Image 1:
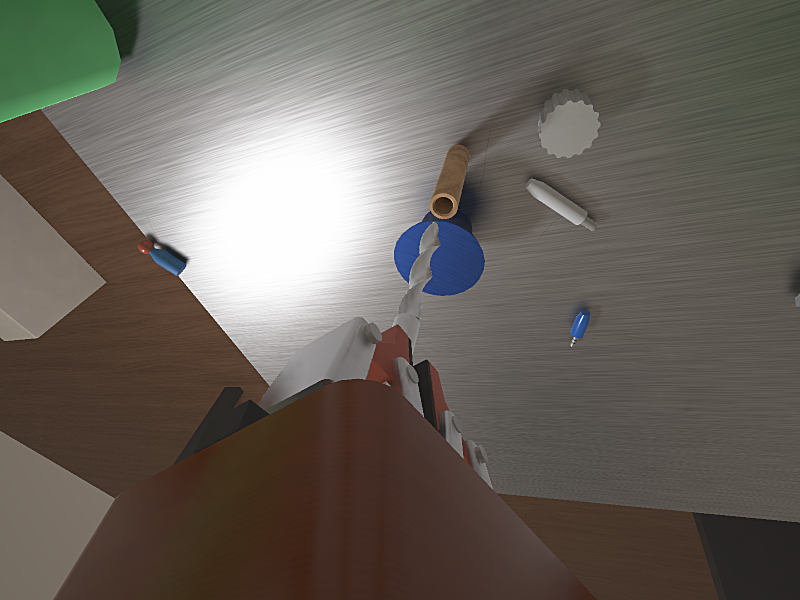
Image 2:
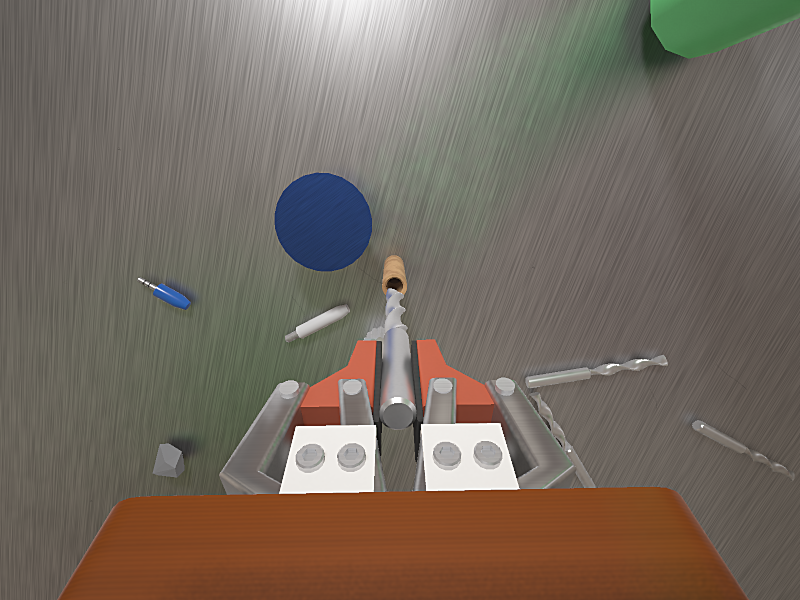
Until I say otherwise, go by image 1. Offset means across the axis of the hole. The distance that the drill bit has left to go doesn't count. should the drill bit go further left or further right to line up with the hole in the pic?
further right
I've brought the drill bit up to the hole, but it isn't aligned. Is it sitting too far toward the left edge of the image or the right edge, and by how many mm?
The left edge, 1.0 mm
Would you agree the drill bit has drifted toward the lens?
No
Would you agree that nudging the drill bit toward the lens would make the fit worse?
No
